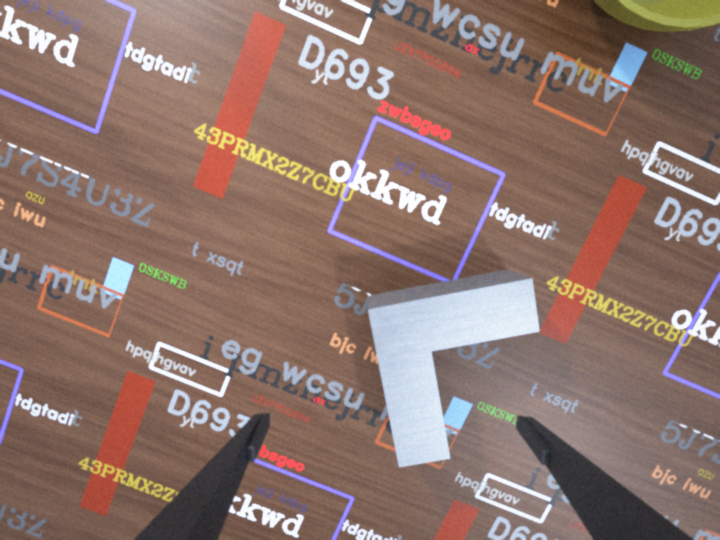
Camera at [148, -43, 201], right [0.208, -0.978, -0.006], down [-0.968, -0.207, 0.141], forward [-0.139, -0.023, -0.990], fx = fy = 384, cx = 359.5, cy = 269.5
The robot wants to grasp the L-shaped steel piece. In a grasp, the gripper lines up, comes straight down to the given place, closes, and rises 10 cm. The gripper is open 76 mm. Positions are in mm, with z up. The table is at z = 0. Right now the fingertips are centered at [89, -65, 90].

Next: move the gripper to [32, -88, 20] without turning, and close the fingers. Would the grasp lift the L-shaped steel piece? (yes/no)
no

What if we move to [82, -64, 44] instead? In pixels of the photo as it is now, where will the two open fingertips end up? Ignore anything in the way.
[289, 376] and [466, 378]
